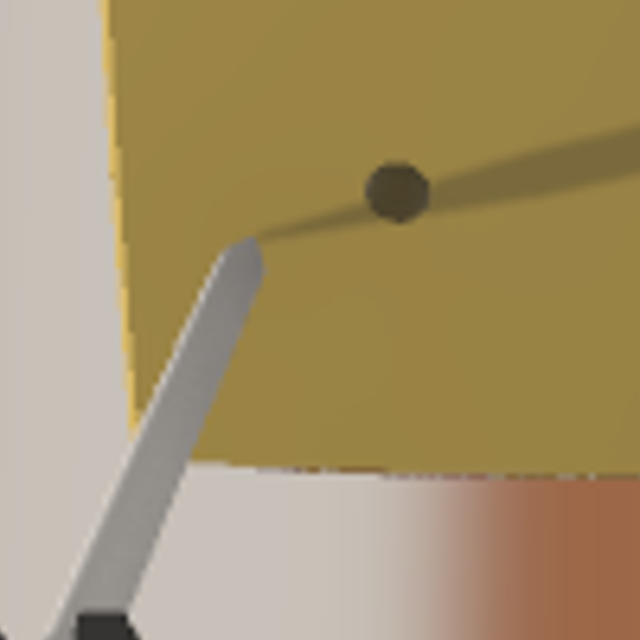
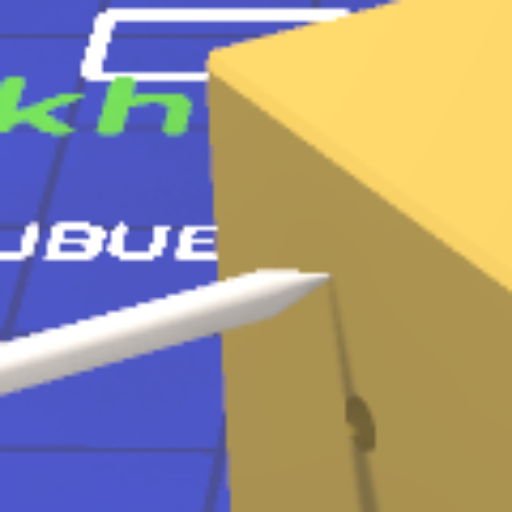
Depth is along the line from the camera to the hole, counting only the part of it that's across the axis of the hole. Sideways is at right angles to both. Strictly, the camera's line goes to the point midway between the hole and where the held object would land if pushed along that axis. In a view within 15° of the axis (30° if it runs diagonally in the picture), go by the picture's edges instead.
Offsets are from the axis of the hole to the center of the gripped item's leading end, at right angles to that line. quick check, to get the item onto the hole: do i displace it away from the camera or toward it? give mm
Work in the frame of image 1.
toward the camera, 8 mm
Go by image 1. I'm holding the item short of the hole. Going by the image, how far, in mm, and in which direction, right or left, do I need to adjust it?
9 mm, right
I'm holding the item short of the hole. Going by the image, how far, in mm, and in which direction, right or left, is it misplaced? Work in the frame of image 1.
9 mm, left
